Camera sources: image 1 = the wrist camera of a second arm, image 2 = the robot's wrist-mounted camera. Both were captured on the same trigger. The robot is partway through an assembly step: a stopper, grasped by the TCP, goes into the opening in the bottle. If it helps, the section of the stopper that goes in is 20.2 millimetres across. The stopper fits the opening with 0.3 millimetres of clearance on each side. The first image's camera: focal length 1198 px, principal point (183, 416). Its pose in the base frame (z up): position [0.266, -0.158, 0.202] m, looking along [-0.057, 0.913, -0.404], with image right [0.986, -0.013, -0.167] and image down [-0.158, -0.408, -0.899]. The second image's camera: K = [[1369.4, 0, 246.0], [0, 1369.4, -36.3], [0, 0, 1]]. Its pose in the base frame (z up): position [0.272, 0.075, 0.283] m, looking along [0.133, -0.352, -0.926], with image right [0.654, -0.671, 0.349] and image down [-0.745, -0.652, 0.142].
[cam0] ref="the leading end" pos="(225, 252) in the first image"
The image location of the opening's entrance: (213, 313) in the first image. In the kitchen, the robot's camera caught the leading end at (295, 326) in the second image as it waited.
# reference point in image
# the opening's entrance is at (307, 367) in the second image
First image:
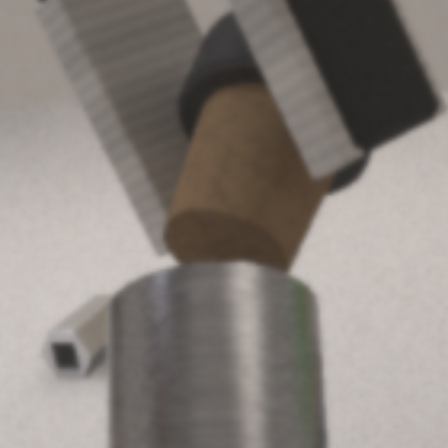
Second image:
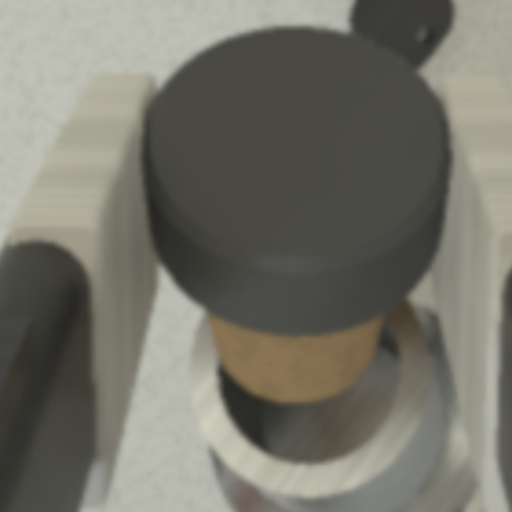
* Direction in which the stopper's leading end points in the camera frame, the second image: [0.02, 0.72, 0.70]
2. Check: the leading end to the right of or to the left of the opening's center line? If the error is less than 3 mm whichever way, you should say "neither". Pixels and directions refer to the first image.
neither
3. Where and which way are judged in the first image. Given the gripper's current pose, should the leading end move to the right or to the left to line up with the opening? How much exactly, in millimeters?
1.8 mm left
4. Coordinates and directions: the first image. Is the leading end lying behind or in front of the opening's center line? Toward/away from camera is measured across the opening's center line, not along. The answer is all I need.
Behind
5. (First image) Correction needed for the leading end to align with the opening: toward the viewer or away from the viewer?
Toward
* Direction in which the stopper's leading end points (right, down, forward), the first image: [-0.32, 0.85, -0.42]
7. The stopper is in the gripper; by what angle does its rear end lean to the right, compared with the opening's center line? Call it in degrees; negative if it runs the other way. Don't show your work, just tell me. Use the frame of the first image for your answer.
19
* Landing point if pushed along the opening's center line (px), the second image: (307, 345)
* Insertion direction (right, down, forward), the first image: [0.02, 0.93, -0.37]
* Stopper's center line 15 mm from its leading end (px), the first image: (259, 167)
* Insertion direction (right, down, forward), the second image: [0.17, 0.45, 0.87]
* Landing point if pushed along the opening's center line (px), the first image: (227, 318)
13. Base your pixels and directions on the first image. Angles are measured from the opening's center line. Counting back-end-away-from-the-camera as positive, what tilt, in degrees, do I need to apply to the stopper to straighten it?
-6 degrees
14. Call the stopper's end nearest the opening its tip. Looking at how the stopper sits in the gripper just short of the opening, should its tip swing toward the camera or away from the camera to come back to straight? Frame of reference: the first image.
Its tip should swing 6° away from the camera.
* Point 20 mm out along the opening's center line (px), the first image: (209, 180)
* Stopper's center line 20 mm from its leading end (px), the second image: (295, 215)
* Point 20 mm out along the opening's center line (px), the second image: (281, 327)
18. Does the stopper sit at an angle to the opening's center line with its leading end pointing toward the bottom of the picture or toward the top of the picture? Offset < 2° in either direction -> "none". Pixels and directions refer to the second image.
Down
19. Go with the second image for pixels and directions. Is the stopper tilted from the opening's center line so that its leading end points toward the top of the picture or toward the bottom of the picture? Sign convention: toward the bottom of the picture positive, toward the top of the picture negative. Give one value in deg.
19
